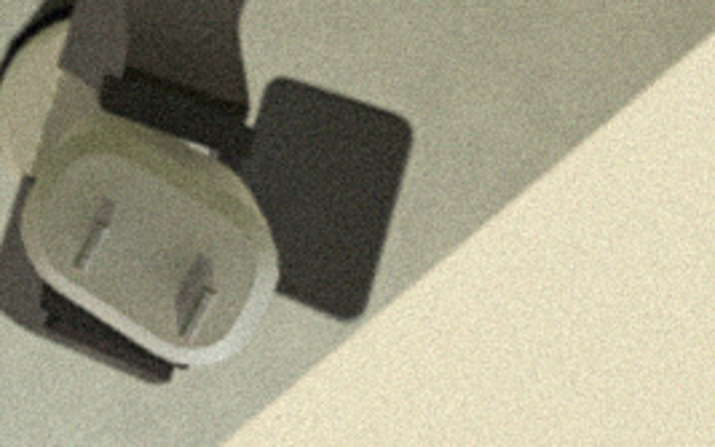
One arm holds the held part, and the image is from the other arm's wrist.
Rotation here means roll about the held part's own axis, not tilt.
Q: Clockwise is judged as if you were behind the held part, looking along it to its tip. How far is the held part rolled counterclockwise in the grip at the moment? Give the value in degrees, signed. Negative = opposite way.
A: +10
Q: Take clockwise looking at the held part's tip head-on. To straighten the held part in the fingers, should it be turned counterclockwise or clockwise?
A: Counterclockwise
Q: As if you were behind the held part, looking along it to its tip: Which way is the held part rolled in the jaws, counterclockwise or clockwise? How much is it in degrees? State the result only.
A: Counterclockwise, 10°
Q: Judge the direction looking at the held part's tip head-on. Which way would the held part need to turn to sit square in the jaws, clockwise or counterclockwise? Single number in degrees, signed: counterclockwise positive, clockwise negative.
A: +10
